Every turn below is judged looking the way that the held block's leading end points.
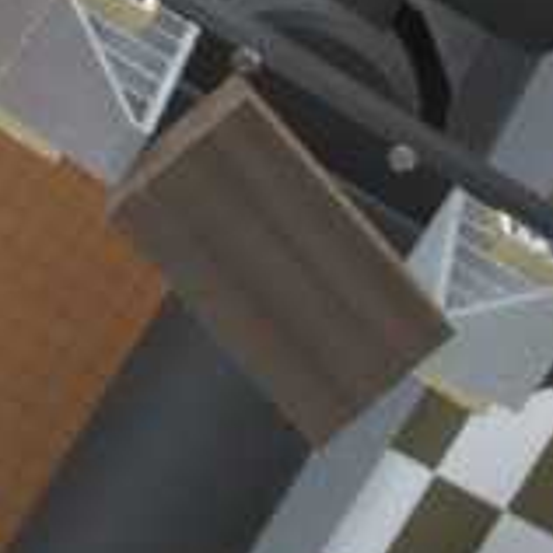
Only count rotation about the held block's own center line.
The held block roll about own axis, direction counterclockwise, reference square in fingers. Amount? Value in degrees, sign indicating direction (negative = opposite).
+17

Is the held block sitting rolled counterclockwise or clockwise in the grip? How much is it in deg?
counterclockwise, 17 deg
